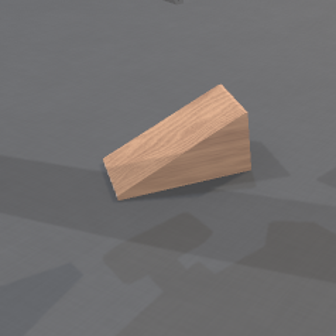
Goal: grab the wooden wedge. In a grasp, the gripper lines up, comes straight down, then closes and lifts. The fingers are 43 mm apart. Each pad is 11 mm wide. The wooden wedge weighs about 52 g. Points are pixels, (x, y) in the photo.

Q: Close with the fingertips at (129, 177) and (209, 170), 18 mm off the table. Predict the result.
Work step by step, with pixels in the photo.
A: Way in: clear.
Between the pads: nothing. They close 10 mm to the side of it.
Answer: The fingers miss it, and close on air.
